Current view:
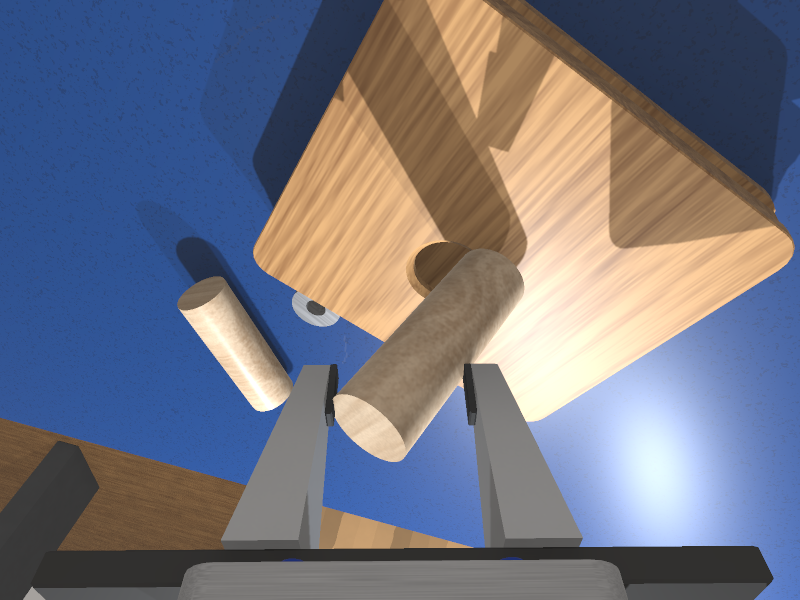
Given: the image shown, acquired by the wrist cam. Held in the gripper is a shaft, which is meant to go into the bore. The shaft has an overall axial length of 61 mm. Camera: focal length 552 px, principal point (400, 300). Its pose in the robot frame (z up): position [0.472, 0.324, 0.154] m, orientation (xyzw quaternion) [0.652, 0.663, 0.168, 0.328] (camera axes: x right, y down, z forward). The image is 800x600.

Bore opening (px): (446, 274)
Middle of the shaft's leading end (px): (491, 279)
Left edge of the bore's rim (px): (412, 267)
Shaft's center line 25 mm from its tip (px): (447, 331)
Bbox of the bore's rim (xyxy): [412, 245, 481, 300]
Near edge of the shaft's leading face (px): (496, 252)
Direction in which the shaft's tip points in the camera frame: [0.56, -0.58, 0.60]
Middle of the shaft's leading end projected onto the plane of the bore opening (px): (492, 267)
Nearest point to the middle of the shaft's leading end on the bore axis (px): (443, 285)
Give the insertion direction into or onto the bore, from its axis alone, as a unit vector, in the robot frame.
[0.00, 0.00, -1.00]
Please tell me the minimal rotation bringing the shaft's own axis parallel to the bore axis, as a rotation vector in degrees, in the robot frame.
[-21, -1, 0]
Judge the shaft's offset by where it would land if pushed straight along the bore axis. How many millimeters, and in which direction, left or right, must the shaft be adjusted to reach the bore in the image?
13 mm, left
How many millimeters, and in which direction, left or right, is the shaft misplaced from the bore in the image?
13 mm, right
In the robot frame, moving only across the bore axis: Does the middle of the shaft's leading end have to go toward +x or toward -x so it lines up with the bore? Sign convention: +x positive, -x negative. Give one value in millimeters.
4
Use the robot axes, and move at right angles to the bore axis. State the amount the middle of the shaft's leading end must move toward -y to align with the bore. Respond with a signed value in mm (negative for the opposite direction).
14
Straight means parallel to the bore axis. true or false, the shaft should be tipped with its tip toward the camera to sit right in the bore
false
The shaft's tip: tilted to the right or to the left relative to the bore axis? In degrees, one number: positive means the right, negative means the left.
21.2
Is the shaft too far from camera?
No
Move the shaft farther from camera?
Yes
